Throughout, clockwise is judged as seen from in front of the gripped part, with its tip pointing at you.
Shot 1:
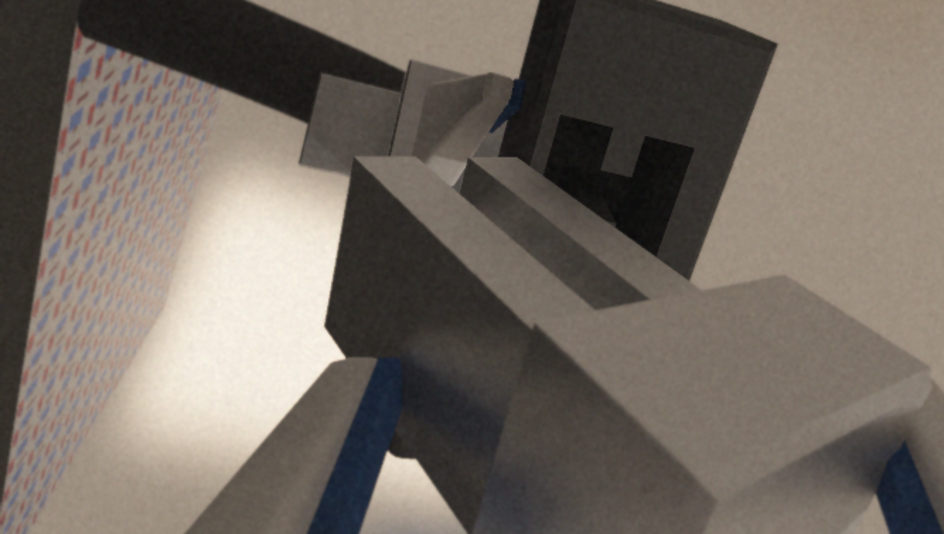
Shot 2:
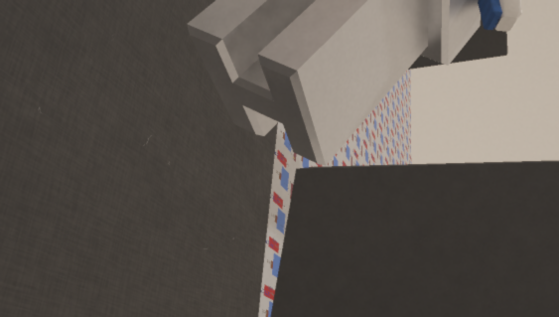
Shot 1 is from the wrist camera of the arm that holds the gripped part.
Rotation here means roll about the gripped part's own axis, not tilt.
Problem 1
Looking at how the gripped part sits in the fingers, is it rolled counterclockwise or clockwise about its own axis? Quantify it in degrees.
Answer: 22 degrees counterclockwise
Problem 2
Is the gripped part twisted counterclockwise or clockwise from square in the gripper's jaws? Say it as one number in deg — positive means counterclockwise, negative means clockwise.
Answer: 22
